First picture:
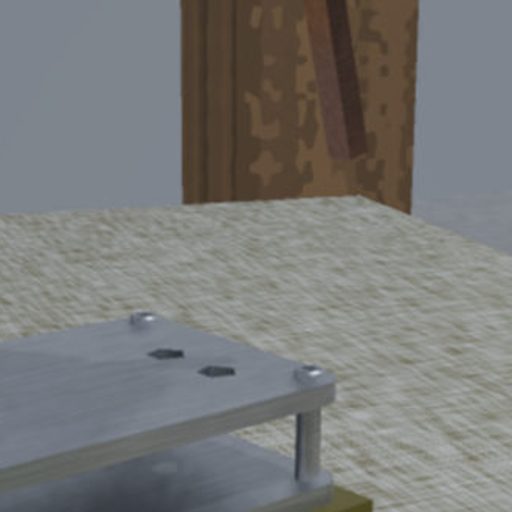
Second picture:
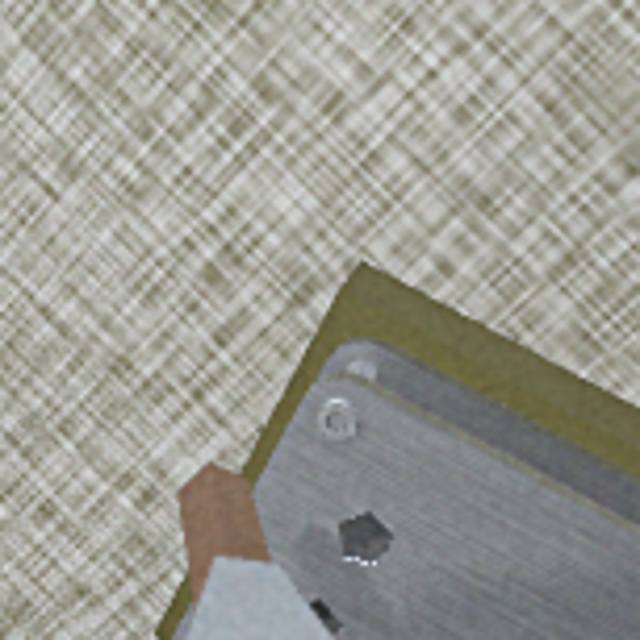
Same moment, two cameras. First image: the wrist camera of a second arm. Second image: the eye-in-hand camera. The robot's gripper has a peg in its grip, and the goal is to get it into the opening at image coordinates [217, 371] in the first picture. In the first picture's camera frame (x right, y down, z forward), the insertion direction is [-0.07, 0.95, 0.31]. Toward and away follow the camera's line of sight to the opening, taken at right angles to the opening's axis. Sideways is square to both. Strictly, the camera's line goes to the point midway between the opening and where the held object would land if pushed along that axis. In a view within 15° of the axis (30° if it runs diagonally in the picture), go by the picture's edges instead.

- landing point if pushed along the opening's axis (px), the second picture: (293, 382)
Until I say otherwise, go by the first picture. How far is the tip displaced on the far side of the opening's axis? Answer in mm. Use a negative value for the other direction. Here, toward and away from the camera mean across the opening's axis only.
+2
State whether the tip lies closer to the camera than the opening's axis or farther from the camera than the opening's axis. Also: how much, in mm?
farther, 2 mm
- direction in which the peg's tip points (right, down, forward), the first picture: [0.06, 0.80, 0.59]
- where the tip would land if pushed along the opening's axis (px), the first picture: (342, 371)
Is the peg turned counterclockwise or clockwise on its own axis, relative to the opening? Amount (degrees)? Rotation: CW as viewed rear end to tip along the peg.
counterclockwise, 16 degrees
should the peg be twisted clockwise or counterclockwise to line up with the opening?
clockwise
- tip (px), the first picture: (347, 151)
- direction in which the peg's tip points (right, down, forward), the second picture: [-0.08, -0.30, 0.95]
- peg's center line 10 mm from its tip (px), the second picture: (223, 538)
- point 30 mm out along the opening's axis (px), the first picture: (216, 219)
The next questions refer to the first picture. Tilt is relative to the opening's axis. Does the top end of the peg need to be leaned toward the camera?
No
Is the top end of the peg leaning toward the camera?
Yes
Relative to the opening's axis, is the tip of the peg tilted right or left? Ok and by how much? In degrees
right, 10 degrees
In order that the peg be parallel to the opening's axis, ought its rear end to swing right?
yes
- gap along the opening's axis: 43 mm
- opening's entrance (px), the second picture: (364, 539)
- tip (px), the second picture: (214, 495)
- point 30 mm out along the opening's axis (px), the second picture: (329, 638)
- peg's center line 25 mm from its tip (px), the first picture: (328, 26)
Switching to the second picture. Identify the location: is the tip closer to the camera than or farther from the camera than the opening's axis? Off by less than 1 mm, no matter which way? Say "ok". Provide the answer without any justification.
closer
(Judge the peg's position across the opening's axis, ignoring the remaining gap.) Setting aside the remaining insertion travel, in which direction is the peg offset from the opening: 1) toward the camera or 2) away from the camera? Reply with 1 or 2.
1
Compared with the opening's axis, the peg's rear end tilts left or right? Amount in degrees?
right, 19 degrees
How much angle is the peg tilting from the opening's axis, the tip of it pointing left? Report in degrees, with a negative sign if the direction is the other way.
+19
